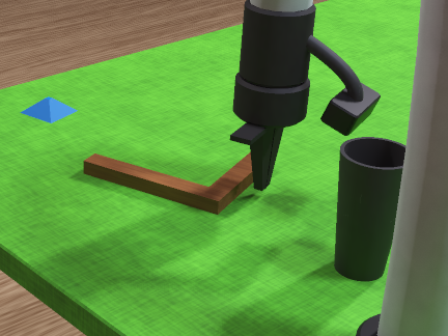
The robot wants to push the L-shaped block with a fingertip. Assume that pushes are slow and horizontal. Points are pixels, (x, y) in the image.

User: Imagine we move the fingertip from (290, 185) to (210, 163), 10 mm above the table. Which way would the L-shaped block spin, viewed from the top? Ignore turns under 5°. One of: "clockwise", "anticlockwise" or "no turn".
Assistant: anticlockwise
